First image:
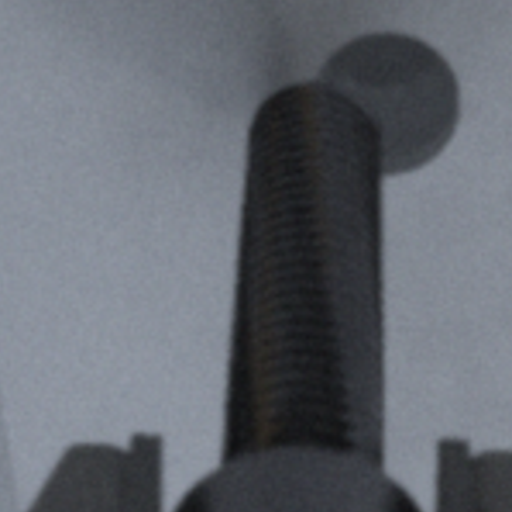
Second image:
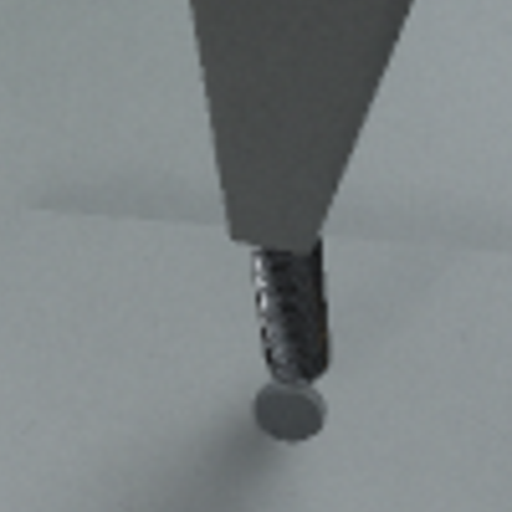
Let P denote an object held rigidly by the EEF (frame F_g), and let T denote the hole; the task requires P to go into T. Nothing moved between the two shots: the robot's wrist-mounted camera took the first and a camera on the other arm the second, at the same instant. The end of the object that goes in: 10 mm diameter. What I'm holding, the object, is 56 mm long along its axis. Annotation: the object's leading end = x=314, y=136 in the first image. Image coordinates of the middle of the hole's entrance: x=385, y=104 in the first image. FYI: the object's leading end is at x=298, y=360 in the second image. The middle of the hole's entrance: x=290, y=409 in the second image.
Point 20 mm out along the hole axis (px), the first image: x=392, y=199
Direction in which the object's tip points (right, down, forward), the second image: [0.17, 0.49, 0.86]
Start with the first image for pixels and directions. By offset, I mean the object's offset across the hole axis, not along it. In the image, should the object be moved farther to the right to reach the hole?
Yes
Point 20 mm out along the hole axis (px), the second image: x=309, y=341
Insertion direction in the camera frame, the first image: [0.03, -0.38, 0.92]
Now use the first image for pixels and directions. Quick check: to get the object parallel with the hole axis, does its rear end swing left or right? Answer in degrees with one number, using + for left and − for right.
-1
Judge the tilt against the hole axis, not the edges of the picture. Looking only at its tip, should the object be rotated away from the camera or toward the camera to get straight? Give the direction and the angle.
Away from the camera, 12°
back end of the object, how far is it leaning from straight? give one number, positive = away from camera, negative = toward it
+12°
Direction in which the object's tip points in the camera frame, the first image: [0.05, -0.56, 0.83]
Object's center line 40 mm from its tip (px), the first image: x=301, y=488
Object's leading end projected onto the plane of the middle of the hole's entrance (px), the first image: x=314, y=110
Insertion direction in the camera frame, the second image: [-0.03, 0.44, 0.90]
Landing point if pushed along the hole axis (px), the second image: x=292, y=380
